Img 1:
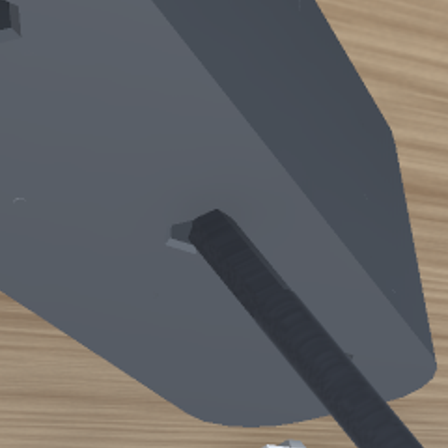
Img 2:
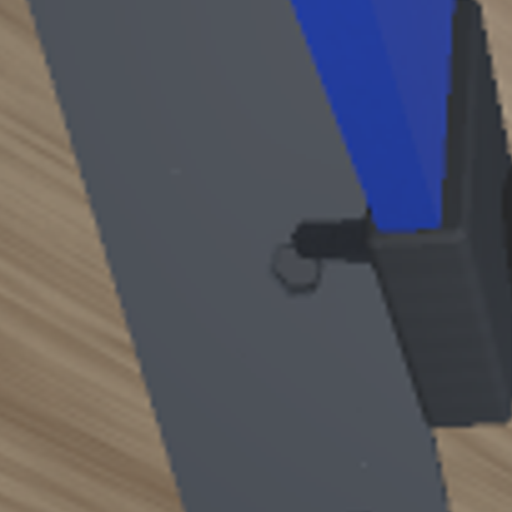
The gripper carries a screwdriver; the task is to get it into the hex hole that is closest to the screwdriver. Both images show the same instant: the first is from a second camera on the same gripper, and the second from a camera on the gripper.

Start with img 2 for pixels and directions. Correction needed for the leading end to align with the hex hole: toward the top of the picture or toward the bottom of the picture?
down
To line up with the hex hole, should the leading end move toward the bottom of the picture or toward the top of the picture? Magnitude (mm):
2.9 mm down
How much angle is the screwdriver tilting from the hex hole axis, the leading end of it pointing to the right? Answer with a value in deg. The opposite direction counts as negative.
-27
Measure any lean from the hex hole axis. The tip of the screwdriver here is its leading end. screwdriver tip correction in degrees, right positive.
27
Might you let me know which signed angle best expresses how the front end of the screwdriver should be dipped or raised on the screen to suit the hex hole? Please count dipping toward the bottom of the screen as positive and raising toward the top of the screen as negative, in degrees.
-4°
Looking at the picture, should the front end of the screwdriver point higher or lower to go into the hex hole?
higher
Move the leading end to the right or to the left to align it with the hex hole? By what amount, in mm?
1.8 mm left
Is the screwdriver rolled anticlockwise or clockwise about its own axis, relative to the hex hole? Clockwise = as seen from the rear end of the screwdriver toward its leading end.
clockwise
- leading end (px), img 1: (208, 226)
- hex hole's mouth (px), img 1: (198, 236)
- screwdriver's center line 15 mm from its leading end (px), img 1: (310, 350)
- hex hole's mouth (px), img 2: (295, 270)
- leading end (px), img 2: (308, 241)
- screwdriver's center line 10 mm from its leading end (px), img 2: (349, 241)
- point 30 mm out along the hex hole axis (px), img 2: (277, 309)
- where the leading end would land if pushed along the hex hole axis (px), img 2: (308, 240)
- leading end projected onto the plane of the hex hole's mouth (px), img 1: (207, 216)
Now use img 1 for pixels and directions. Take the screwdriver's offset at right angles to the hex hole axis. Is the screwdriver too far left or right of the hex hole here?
right
